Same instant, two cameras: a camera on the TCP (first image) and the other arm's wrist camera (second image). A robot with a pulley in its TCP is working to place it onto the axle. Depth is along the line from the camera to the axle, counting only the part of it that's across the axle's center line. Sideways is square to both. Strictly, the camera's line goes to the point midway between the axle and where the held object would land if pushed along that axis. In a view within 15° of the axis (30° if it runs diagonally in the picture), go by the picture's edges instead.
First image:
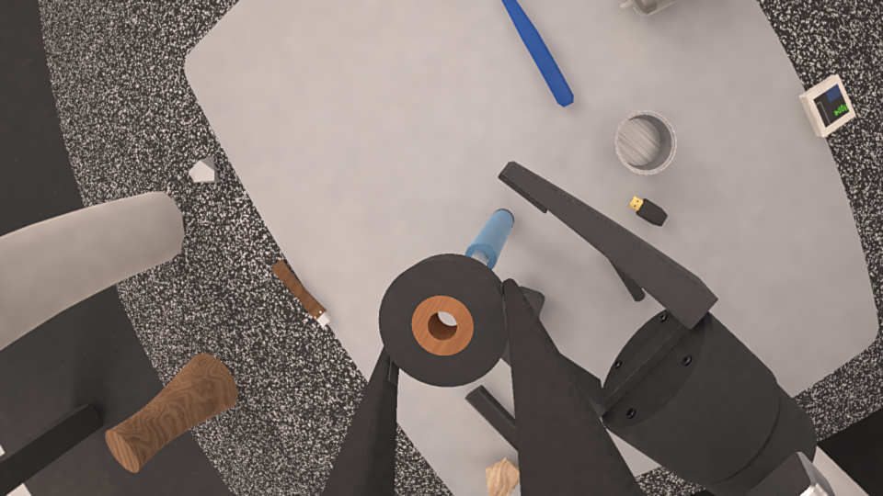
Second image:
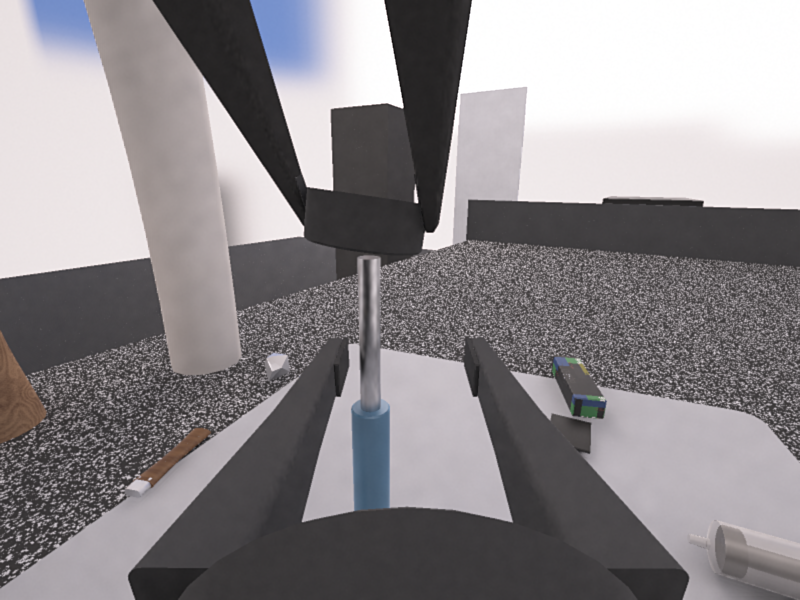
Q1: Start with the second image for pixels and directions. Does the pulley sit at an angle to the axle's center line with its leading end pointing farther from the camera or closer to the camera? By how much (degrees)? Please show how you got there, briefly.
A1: If it were straight, the pulley would be seen about 82° from end-on
It's seen about 83° from end-on
Its tail end leans 83 - 82 = 1° farther from the camera, so its leading end points closer to the camera
Answer: closer, 1°
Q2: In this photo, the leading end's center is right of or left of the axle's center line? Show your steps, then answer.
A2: Leading end at x=363, y=244, axle at x=368, y=257
Gap along the axis ≈ 4.6 mm
Pushed straight on, it lands at x=363, y=257
Its miss has a component of 5.0 px left
Scale that way ≈ 2.89 px/mm
Offset = 5.0 / 2.89 = 1.7 mm
Answer: left
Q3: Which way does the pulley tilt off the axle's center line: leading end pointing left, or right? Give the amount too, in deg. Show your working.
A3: Leading end at x=363, y=244
10 mm back along its center line: x=367, y=215
If it were straight, that would be at x=363, y=215
The difference has a component of 3.9 px right
At about 2.98 px/mm, that's 3.9 / 2.98 = 1.3 mm
Its tail end leans asin(1.3 / 10) = 7° that way, so its leading end points left
Answer: left, 7°
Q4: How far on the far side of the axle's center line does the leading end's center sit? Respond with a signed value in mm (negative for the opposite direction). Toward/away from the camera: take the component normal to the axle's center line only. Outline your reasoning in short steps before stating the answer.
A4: The second image: leading end at x=363, y=244, axle at x=368, y=257
The first image: leading end at x=451, y=312, axle at x=454, y=302
Let g be the gap along the axis, d the offset away from the second image's camera, and s the offset to the right in the second image
s ≈ -1.7 mm
In the second image it looks 4.3 mm out along the axis: 0.98 g + 0.18 d = 4.3
In the first image it looks 0.8 mm across the axis (right is positive): -1.0 d + 0.04 s = 0.8
Solving: g = 4.5 mm, d = -0.9 mm
Answer: -0.9
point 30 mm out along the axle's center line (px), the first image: x=432, y=339
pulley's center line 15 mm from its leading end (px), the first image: x=443, y=324
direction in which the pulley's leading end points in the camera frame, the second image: [-0.14, 0.96, 0.24]
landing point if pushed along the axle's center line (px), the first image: x=454, y=307
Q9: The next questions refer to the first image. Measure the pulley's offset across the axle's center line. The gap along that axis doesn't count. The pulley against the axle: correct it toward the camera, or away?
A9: toward the camera
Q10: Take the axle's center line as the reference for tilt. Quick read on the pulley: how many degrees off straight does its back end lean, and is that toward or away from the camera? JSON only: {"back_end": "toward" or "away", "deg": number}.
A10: {"back_end": "toward", "deg": 8}
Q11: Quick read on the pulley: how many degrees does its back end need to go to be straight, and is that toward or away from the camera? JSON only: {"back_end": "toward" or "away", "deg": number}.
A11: {"back_end": "away", "deg": 8}
